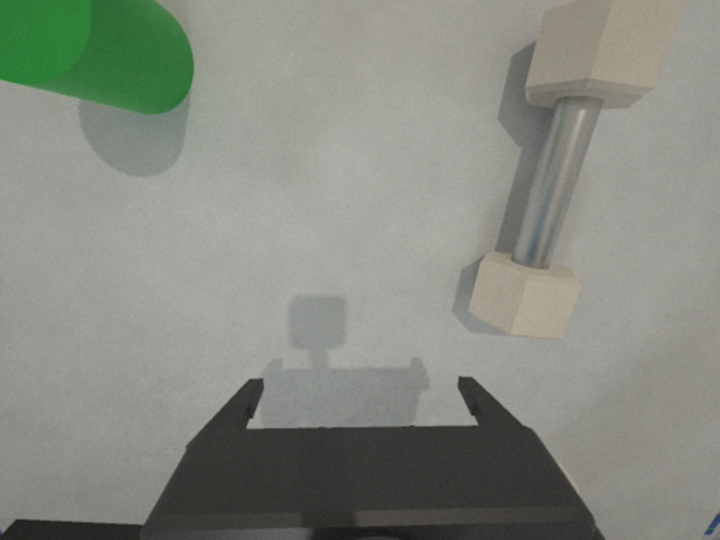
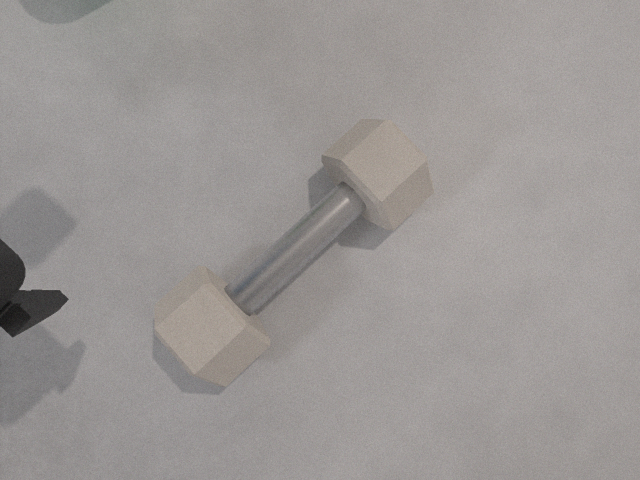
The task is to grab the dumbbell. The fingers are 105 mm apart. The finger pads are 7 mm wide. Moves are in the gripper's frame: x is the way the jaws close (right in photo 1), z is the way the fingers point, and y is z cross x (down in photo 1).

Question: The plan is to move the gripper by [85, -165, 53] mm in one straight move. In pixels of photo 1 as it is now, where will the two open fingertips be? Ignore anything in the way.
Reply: [423, 61] and [613, 65]

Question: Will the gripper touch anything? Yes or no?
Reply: Yes
